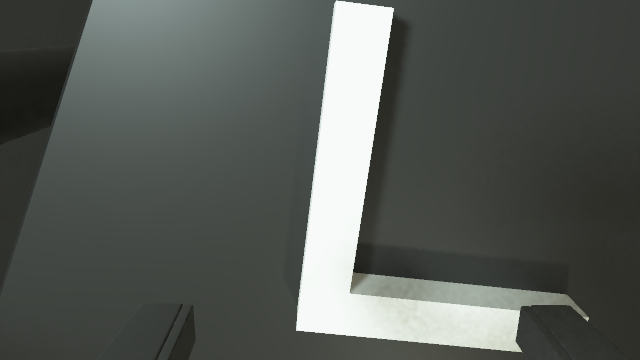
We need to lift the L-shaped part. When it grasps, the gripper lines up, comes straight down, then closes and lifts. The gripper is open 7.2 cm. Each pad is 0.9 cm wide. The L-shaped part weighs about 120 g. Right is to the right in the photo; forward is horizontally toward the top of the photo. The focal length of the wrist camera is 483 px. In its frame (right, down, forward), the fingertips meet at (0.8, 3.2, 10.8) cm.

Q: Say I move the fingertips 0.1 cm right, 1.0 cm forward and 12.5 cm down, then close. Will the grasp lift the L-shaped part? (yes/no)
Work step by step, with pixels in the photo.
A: Open fingertips: (258, 146) and (413, 148)
Their height above the table: 0.8 cm
Way in: clear.
The fingers overlap it by 1.4 cm from their tips.
Width at the pads: 2.3 cm
Once gripped, the pads press on it about 5° from head-on.
Weight: about 120 g
Center of mass: (394, 240), 5.2 cm horizontally from the middle of where it's gripped
The pads can hold that.
Answer: yes
